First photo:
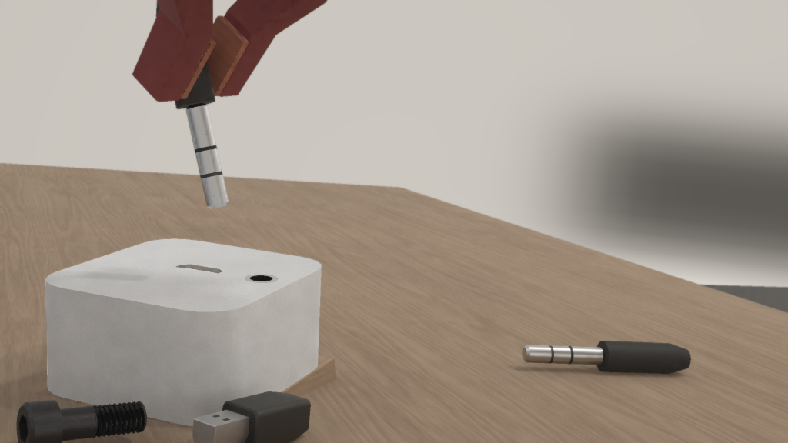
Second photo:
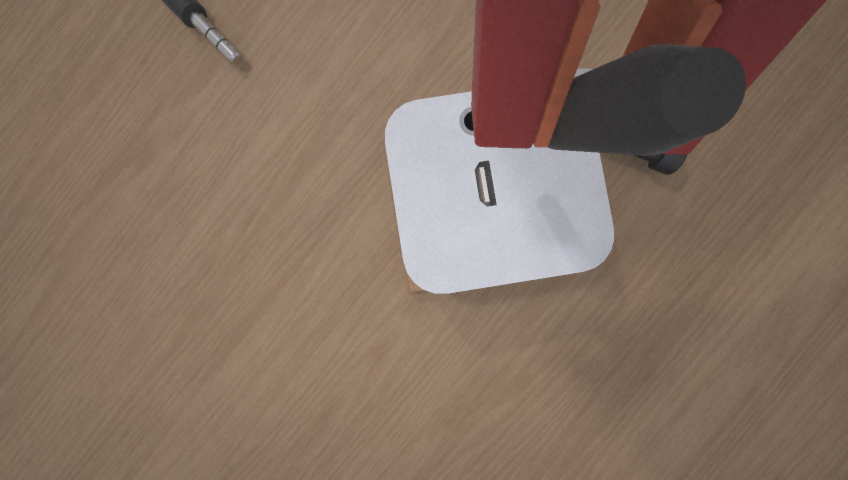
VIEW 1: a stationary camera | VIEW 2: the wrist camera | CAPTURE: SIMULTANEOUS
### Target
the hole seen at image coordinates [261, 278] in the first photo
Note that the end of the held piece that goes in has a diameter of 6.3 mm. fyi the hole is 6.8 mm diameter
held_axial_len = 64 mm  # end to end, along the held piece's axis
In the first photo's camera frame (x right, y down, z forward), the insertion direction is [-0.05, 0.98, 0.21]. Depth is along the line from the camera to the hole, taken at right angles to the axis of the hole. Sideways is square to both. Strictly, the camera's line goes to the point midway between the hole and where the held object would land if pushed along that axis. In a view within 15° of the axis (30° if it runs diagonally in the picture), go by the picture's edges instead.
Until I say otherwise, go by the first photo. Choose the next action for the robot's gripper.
Swing the held piece's rear end 13° to the right and 12° toward the viewer, pivoting on its tip. Move the held piece 12.7 mm to the right and 1.0 mm away from the viewer. Then push it straight in.
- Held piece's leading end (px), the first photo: (218,207)
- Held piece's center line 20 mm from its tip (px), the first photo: (203,139)
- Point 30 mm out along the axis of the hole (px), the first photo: (263,177)
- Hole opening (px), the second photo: (474,121)
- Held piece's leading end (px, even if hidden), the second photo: (519,125)
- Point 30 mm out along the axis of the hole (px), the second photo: (492,73)
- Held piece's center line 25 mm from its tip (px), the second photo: (552,119)
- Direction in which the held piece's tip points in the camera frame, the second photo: [0.01, -0.25, 0.97]
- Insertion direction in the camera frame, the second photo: [-0.01, 0.06, 1.00]
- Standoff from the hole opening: 21.1 mm
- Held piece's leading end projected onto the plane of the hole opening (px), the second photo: (501,149)
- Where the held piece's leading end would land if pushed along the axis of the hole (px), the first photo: (217,278)
